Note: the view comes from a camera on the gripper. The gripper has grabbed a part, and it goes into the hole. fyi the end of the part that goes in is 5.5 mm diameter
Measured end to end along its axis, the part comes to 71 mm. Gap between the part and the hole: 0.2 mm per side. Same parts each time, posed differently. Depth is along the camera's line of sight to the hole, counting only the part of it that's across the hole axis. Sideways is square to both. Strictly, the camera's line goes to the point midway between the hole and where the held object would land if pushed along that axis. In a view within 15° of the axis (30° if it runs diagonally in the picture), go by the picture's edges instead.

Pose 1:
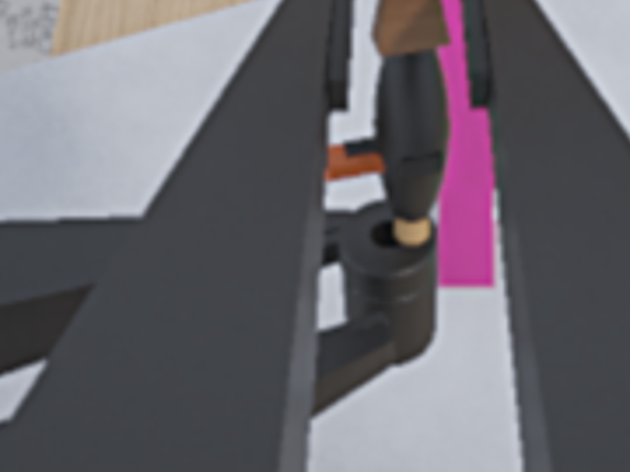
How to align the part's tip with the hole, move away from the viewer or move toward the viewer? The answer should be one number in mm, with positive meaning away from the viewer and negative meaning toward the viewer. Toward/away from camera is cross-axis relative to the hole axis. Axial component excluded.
0.0
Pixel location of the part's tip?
[412, 231]
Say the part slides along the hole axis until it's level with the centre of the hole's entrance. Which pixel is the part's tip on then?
[412, 232]

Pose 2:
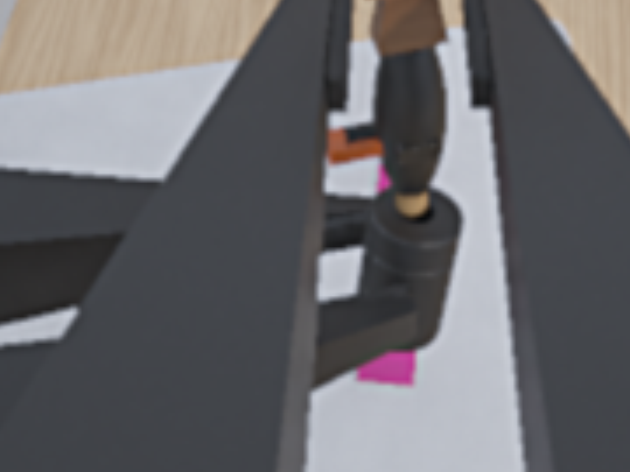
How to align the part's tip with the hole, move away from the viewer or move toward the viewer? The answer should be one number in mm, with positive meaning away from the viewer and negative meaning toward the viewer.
-1.1
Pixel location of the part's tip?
[411, 201]
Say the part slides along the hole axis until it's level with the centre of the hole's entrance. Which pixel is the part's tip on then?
[410, 205]

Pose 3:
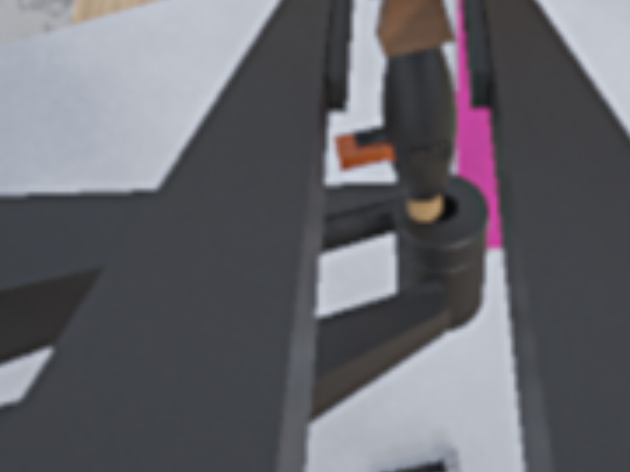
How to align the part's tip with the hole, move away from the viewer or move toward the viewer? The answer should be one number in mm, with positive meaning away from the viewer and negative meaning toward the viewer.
0.4
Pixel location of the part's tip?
[424, 207]
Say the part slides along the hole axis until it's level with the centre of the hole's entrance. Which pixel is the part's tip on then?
[424, 208]

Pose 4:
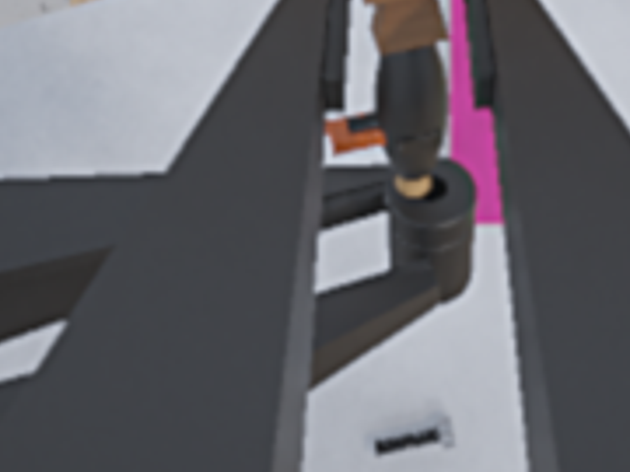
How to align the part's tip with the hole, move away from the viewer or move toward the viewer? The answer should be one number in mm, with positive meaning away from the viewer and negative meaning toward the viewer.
1.4
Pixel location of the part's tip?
[413, 183]
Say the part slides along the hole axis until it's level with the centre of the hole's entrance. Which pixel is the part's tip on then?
[413, 195]

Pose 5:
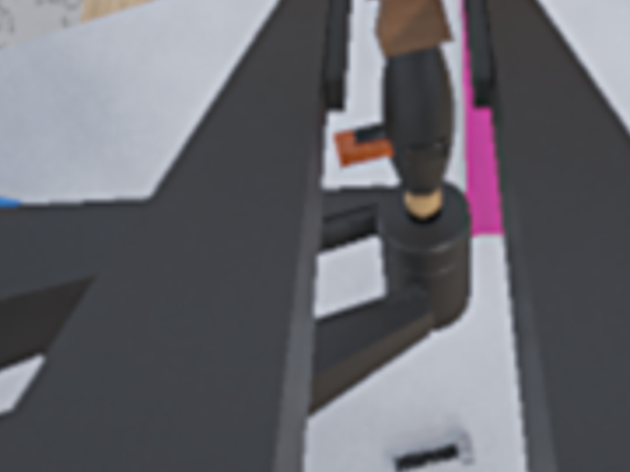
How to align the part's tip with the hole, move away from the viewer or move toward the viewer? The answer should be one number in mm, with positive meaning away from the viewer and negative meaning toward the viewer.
0.0
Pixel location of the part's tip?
[423, 201]
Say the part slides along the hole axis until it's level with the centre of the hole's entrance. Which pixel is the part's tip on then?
[423, 210]

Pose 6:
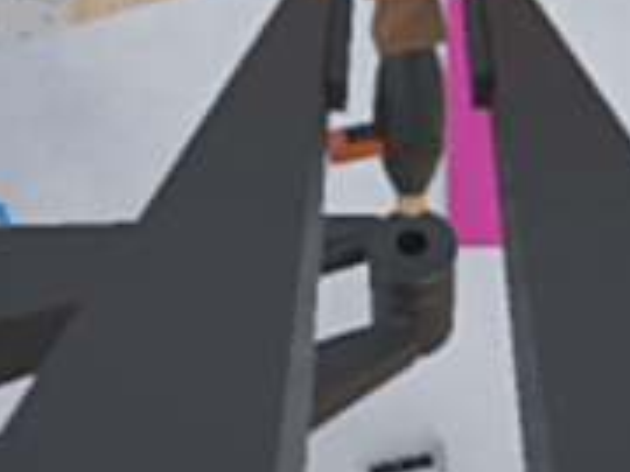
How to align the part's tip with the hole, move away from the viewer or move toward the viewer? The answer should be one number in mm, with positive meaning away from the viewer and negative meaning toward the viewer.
0.0
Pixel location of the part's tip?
[411, 201]
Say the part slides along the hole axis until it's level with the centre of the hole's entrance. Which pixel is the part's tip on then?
[411, 242]

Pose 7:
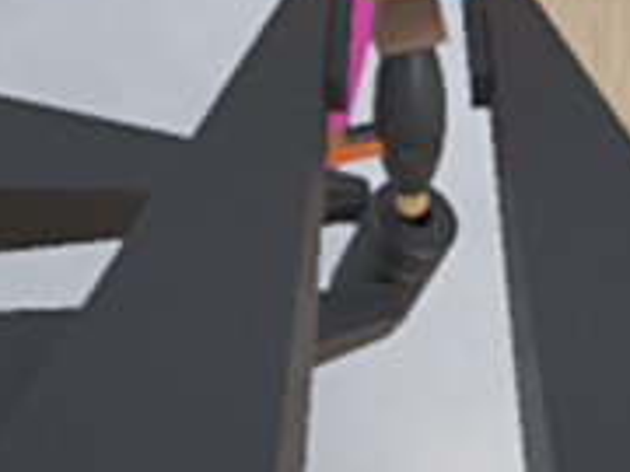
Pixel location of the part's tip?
[411, 201]
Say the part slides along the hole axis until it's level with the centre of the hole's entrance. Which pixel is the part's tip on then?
[406, 209]

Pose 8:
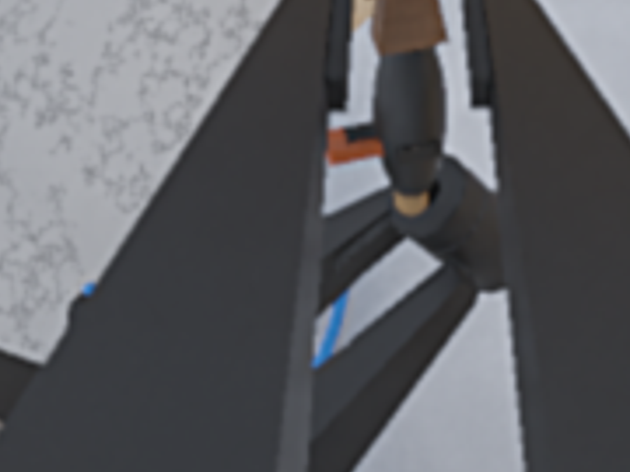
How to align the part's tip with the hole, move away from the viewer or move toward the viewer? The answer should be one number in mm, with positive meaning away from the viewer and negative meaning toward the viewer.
3.4
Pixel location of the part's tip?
[411, 201]
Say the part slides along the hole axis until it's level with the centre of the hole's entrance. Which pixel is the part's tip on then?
[426, 214]
